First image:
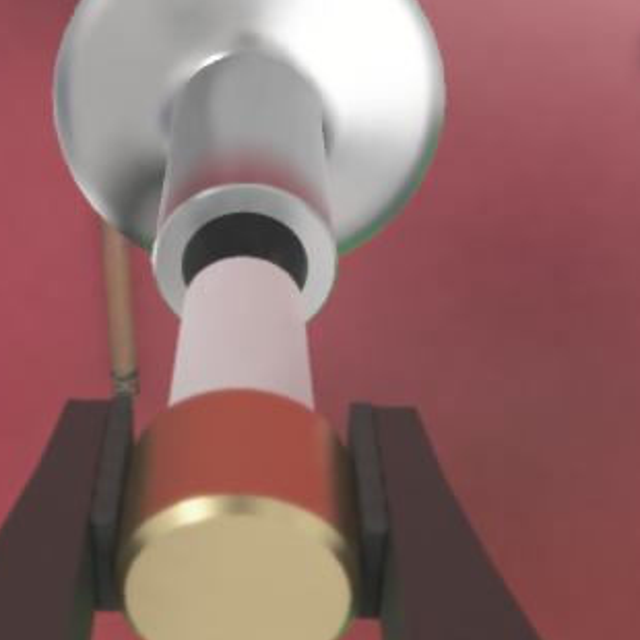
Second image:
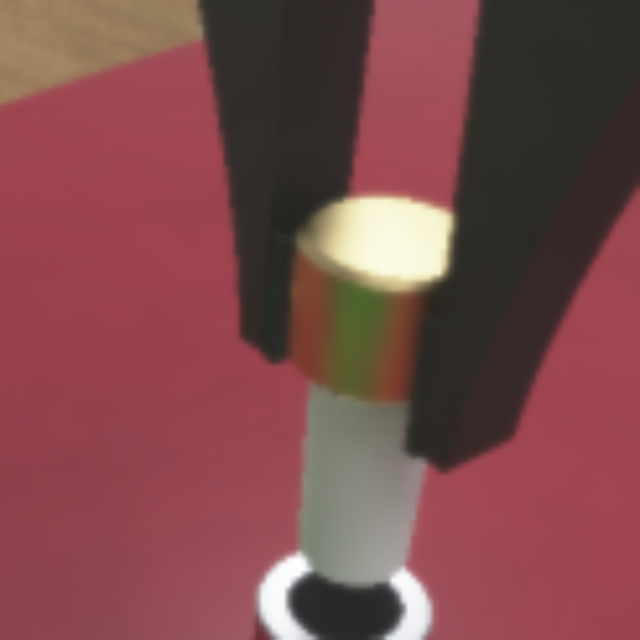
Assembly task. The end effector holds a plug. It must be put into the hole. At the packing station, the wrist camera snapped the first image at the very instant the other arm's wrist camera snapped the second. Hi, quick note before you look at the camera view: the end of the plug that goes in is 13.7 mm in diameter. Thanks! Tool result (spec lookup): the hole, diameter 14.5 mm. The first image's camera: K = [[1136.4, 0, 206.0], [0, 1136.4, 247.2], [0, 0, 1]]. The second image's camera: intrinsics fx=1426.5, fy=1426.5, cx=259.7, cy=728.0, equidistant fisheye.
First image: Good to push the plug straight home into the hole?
Yes. It's lined up and straight, so slide it straight in.
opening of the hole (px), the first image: [244, 267]
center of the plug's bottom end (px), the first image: [243, 308]
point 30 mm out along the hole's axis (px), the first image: [241, 438]
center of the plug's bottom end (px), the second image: [352, 549]
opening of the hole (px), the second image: [345, 603]
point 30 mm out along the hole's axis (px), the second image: [374, 394]
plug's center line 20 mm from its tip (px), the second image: [372, 405]
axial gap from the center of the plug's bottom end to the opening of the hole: 8.4 mm
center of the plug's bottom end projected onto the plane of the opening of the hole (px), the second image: [345, 603]
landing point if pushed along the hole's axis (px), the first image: [244, 267]
